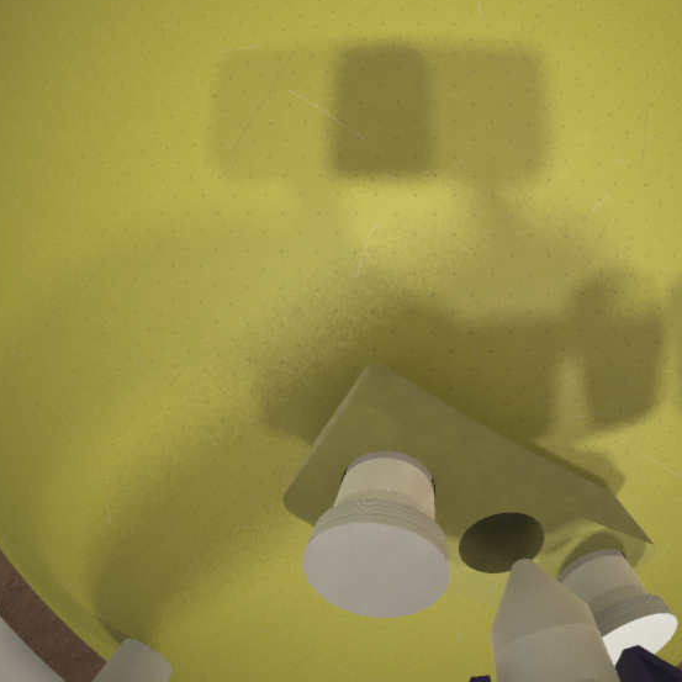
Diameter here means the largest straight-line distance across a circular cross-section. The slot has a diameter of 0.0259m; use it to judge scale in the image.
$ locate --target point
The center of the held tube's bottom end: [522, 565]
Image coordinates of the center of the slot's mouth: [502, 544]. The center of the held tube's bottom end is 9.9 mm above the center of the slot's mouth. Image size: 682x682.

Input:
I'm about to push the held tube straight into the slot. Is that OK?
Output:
Not yet. Tilt the held tube's back end 6° towards the camera, pivoting on its tip. Shift the held tube 3.9 mm left and 1.9 mm towards the camera. Then slide it straight in.
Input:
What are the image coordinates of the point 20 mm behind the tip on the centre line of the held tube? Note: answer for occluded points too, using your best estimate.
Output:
[538, 619]
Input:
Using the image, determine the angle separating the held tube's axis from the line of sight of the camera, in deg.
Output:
52
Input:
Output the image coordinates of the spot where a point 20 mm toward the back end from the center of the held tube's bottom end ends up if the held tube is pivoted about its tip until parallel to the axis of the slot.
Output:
[538, 614]
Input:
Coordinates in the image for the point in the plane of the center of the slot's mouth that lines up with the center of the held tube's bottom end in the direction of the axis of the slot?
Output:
[516, 545]
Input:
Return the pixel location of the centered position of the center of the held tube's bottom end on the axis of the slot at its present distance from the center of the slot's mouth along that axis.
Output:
[507, 565]
